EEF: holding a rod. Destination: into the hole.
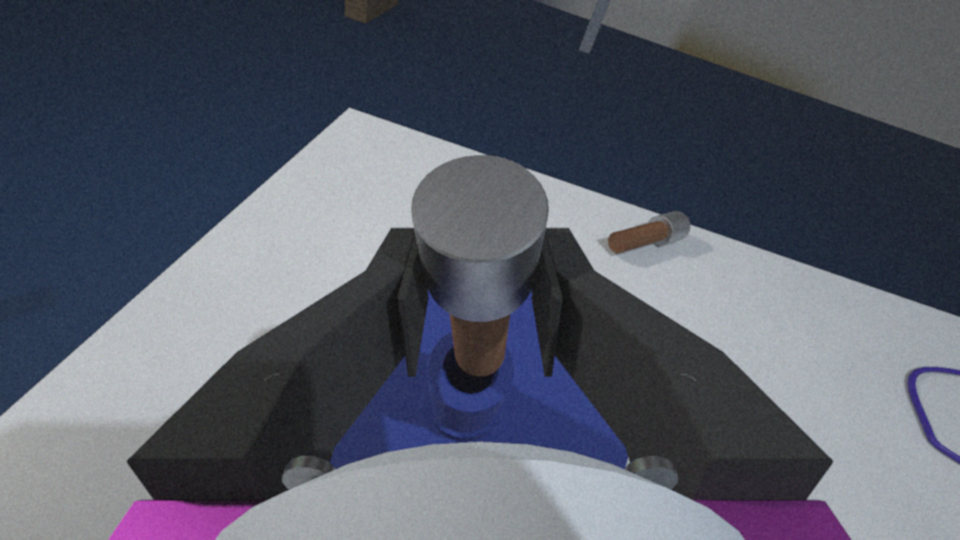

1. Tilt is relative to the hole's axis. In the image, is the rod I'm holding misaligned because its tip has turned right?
Yes

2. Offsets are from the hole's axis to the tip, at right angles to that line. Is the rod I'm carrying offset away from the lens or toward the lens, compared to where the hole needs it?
It's offset away from the lens.

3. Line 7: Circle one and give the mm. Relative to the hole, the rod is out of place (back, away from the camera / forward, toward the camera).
Back, away from the camera, 6.0 mm

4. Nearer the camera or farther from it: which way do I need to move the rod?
Nearer the camera.

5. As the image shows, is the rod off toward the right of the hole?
Yes

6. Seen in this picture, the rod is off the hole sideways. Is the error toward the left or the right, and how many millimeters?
Toward the right, 2.2 mm
